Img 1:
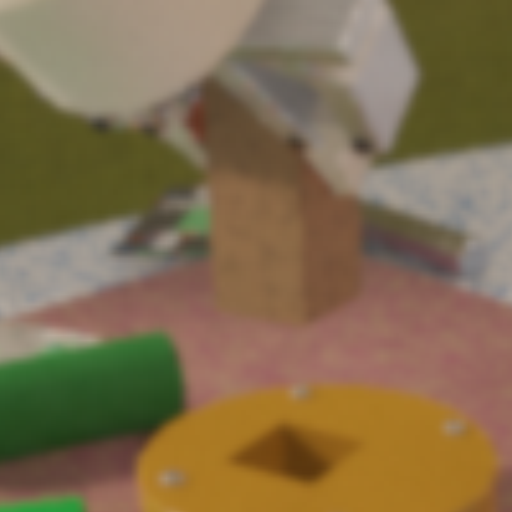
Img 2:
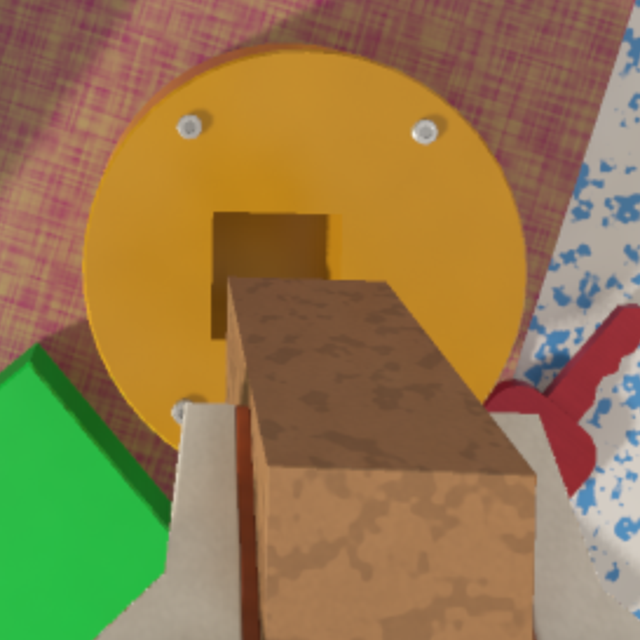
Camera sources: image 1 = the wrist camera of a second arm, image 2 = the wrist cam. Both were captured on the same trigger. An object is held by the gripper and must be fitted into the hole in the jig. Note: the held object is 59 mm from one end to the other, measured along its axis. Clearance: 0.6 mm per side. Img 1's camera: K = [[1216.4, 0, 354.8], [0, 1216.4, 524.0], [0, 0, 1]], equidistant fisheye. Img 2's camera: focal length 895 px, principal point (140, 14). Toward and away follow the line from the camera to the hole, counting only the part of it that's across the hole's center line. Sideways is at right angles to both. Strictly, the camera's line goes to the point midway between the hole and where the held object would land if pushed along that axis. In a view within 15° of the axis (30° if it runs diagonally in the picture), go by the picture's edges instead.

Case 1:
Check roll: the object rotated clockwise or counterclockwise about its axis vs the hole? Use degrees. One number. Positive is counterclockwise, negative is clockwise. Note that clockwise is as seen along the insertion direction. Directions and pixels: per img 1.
0
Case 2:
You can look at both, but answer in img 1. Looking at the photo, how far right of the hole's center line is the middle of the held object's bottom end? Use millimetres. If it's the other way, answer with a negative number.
-0.4
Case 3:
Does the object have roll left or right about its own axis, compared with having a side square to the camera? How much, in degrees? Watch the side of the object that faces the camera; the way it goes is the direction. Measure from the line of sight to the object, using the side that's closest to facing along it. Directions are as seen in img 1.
34° left
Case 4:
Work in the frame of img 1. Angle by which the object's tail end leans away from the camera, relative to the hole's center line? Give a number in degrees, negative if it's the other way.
0
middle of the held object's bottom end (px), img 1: (288, 303)
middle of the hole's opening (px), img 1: (296, 451)
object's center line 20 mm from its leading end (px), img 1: (285, 223)
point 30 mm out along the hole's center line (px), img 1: (291, 340)
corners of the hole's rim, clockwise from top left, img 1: (223, 461), (282, 421), (367, 442), (312, 485)
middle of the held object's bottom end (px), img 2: (305, 357)
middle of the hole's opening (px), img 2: (276, 277)
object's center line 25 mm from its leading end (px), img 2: (333, 432)
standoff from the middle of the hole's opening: 39.5 mm
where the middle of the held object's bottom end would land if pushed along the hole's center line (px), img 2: (275, 280)
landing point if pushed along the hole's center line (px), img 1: (295, 452)
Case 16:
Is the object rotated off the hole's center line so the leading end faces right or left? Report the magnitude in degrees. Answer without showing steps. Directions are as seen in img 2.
0°
